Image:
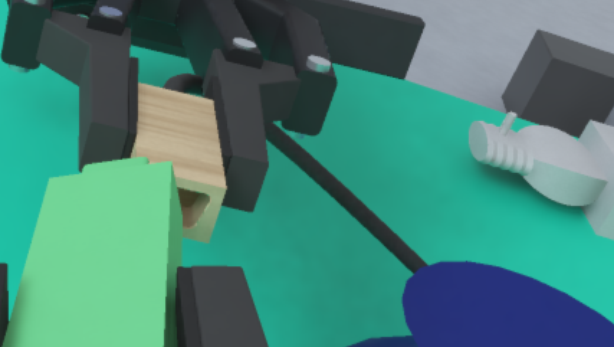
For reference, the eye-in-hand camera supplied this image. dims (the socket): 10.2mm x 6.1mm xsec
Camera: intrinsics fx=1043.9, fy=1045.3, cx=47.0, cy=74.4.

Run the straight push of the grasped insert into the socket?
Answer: Not yet. Tilt the grasped insert's rear end 2° right, pivoting on its tip. Roll it 25° clockwise, as seen from its rear end. Move the grasped insert 8 mm right and 6 mm to the far side. Then push it straight in.
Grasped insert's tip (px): [118, 176]
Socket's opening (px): [172, 205]
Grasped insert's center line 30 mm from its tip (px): [102, 291]
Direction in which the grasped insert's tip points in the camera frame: [0.13, -0.36, 0.92]
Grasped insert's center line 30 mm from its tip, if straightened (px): [113, 293]
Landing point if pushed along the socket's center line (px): [119, 170]
